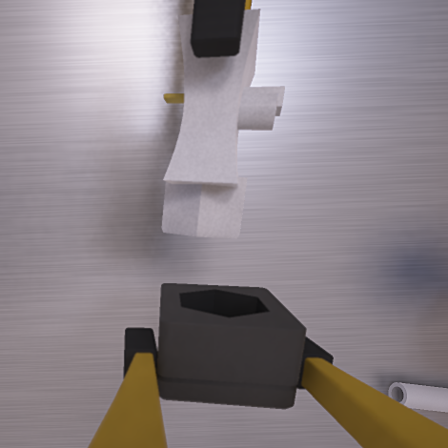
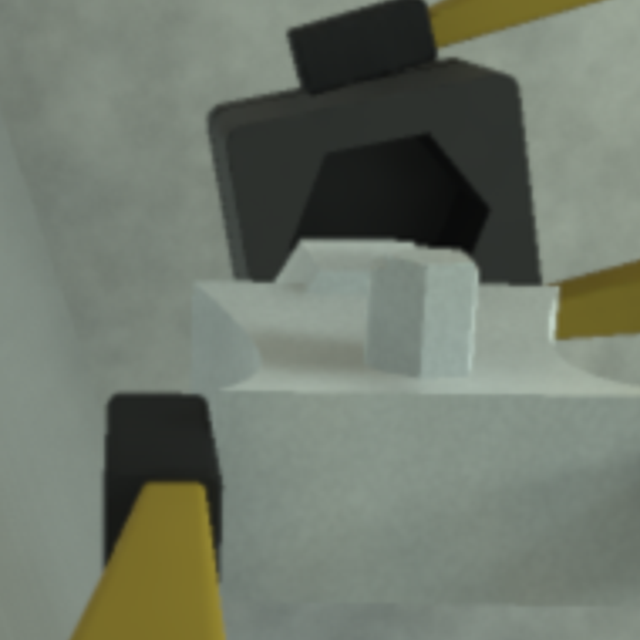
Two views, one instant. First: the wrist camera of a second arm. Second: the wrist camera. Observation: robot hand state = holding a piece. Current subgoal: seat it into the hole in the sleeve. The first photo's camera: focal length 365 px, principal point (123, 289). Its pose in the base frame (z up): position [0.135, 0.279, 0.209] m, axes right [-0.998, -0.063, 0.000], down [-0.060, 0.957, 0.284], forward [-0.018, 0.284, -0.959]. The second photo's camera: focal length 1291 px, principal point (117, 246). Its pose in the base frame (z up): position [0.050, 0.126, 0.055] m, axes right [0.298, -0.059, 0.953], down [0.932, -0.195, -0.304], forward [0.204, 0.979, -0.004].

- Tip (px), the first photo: (201, 234)
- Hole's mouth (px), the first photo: (221, 301)
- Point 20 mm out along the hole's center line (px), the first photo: (227, 241)
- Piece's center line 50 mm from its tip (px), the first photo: (219, 77)
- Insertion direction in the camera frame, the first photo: [-0.02, 0.96, 0.27]
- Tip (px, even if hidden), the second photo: (349, 330)
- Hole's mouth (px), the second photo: (389, 229)
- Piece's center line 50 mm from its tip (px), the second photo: (434, 467)
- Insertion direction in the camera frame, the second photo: [-0.06, -0.24, 0.97]
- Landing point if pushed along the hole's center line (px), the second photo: (318, 289)
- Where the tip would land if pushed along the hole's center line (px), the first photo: (196, 290)

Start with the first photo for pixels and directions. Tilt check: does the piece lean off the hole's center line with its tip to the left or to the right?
Left

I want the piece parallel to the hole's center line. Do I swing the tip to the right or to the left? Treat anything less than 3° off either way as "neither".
neither

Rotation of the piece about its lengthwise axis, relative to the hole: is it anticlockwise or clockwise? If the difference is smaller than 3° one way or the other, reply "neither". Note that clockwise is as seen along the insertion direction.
Clockwise

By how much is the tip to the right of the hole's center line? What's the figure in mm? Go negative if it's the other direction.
-9

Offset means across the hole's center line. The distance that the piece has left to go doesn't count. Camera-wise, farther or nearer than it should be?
Farther

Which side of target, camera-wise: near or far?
Far.

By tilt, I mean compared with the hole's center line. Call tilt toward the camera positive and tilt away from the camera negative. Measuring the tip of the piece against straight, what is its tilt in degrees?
+4°

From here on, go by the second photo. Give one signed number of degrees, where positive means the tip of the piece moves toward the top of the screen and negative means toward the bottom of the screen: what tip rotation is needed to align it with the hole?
2

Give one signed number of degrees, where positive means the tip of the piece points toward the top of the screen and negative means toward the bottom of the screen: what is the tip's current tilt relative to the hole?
-2
